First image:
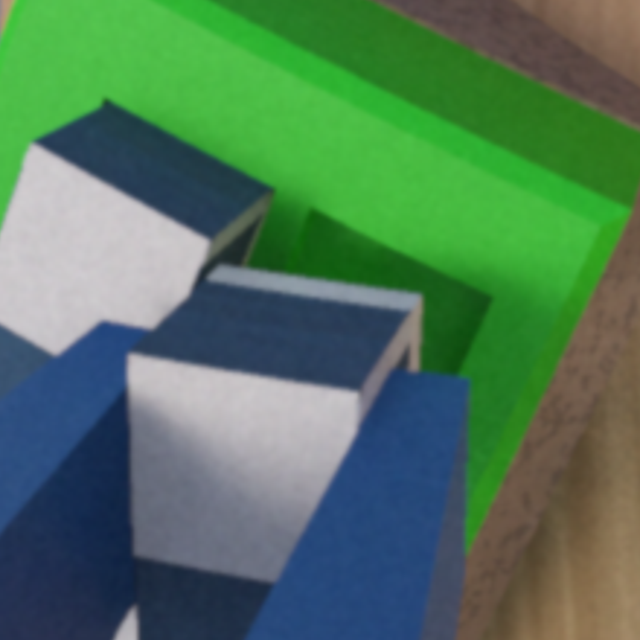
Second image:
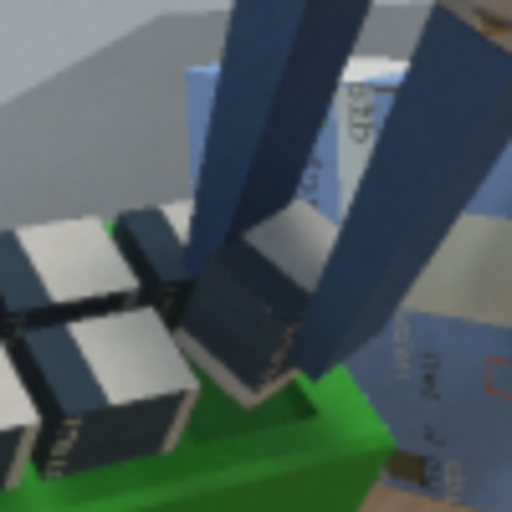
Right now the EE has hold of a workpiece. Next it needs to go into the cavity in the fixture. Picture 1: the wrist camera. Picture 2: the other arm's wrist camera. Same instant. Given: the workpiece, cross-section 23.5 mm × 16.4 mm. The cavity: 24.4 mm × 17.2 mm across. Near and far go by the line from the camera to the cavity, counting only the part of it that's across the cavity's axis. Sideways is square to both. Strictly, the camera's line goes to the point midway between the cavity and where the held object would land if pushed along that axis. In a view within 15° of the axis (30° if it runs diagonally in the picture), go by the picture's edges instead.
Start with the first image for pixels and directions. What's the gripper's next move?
Twist the workpiece 19.7 degrees clockwise, as seen from its tail end. Then slide it straight in.
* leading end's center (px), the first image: (316, 417)
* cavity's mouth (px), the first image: (349, 370)
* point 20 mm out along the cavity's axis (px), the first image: (285, 462)
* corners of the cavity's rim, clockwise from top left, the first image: (310, 206), (494, 297), (390, 523), (216, 436)
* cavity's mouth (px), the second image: (233, 389)
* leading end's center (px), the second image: (255, 344)
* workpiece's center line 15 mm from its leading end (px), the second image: (284, 282)
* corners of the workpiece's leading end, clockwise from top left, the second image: (171, 341), (262, 282), (337, 346), (247, 411)
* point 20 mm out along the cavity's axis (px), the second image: (270, 308)
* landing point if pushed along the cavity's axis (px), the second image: (234, 388)
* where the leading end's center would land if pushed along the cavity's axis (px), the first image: (350, 368)
